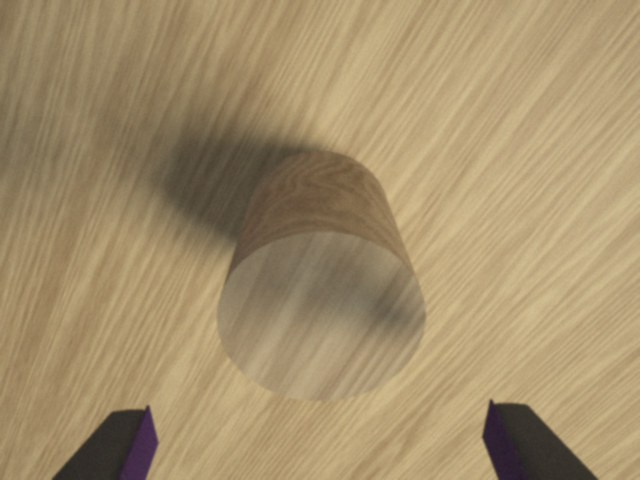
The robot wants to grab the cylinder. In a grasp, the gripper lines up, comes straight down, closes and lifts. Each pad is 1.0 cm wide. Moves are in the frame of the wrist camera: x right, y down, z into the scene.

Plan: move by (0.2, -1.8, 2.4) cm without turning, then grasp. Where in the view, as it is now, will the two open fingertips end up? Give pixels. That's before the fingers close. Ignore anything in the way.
(197, 310) and (457, 306)

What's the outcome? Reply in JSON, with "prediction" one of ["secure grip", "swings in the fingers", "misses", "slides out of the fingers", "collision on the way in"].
{"prediction": "secure grip"}

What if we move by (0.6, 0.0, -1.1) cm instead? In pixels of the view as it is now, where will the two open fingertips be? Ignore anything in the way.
(167, 449) and (543, 443)
